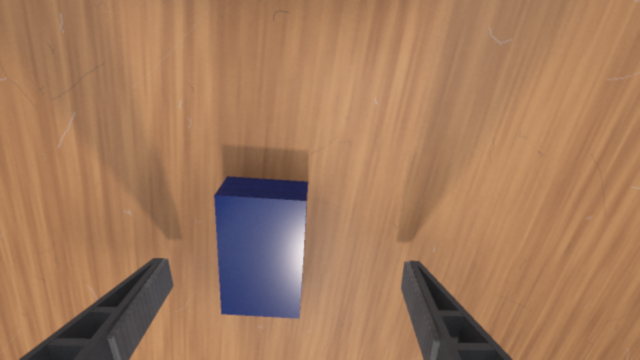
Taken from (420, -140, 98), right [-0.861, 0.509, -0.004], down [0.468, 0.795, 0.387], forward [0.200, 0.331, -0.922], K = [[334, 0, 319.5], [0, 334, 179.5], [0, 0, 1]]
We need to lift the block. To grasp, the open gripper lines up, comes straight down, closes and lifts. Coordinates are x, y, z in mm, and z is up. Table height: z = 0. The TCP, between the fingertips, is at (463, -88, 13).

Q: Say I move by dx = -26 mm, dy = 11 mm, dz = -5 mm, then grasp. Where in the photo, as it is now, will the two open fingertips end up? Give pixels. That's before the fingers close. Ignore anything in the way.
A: (262, 251) and (486, 253)

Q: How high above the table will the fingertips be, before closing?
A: 8 mm

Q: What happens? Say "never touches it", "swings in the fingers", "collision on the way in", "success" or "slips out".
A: collision on the way in
